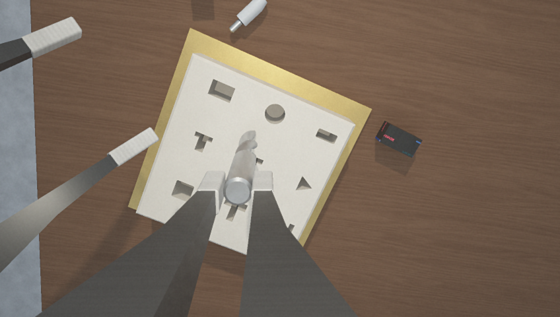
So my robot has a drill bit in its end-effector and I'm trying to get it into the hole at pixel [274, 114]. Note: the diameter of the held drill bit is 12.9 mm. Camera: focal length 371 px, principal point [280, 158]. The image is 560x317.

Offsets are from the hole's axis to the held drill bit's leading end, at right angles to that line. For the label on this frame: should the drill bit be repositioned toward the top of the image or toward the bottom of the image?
Top
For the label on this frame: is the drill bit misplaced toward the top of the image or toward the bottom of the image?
Bottom
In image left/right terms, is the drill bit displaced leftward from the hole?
Yes
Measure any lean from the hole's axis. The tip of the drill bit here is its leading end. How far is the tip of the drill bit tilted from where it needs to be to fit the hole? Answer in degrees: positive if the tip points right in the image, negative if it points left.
-2°
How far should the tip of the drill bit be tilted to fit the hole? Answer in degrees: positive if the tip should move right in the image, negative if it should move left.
+2°
